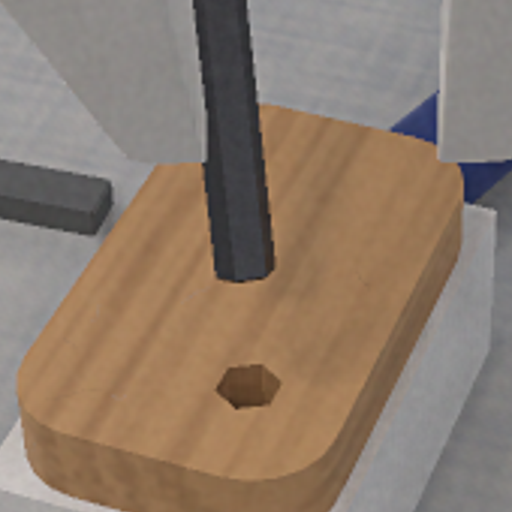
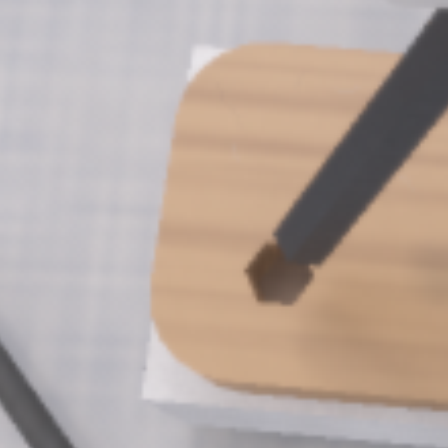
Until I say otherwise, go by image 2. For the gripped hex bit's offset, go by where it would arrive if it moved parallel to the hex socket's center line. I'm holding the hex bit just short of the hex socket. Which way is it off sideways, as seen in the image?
Right.
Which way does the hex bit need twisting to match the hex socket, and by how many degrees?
Clockwise, 5.6°
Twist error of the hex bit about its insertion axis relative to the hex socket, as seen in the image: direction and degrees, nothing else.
counterclockwise 5.6°
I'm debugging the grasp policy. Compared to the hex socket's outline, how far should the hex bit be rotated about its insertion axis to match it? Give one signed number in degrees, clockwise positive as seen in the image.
5.6°
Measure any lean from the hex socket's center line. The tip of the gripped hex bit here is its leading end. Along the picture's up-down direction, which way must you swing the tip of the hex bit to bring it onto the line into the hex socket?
Upward
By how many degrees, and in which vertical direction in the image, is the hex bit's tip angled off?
12.4° down
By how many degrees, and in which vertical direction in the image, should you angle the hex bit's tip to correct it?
12.4° up
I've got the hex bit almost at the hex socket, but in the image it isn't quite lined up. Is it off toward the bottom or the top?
top
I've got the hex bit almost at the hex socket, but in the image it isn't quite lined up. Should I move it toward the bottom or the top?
bottom
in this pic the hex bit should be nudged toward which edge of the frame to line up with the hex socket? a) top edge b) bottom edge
b
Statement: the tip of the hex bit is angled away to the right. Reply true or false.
false
